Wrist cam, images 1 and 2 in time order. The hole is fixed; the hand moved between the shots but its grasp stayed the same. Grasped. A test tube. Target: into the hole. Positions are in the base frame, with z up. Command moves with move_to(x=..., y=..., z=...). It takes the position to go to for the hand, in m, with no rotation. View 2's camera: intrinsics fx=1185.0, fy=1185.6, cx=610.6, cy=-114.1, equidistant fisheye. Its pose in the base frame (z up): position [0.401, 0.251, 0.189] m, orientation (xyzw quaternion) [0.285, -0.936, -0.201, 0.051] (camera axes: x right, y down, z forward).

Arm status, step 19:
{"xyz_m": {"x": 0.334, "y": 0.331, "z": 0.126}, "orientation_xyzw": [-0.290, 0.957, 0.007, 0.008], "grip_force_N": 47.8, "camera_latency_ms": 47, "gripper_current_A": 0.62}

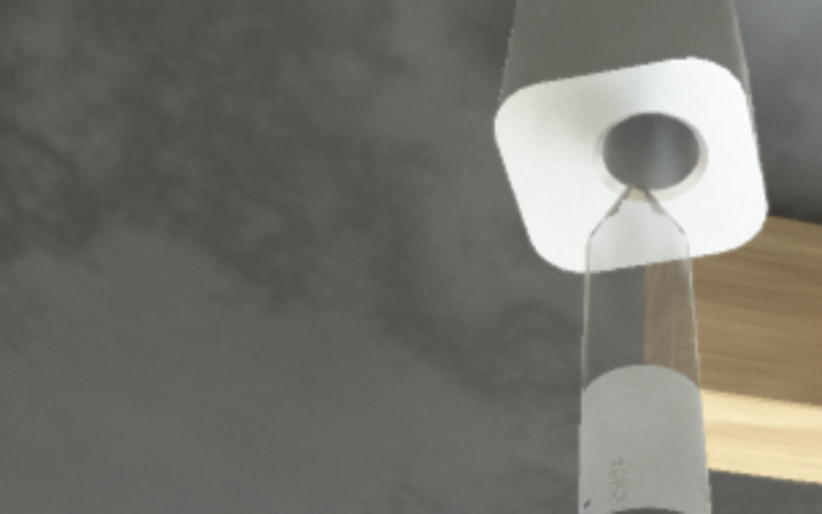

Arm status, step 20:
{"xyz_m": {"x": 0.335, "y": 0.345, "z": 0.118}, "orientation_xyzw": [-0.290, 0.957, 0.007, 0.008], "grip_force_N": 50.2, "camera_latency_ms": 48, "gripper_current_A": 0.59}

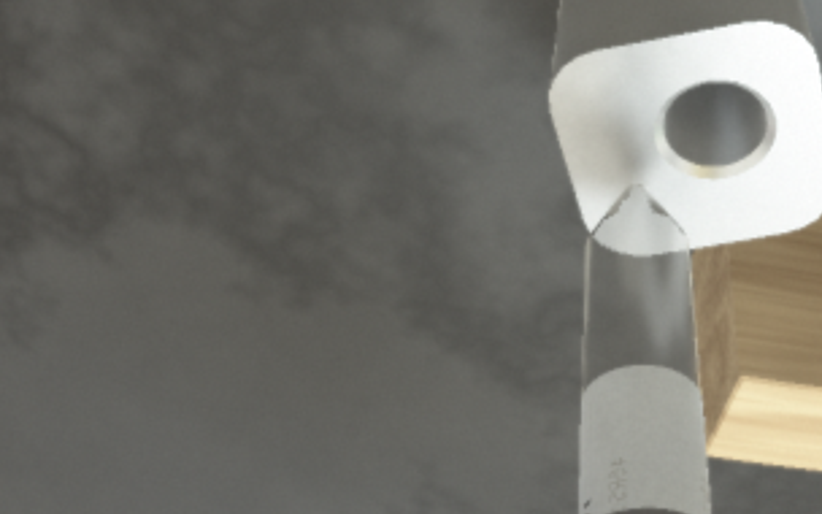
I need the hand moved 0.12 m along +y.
move_to(x=0.335, y=0.465, z=0.118)
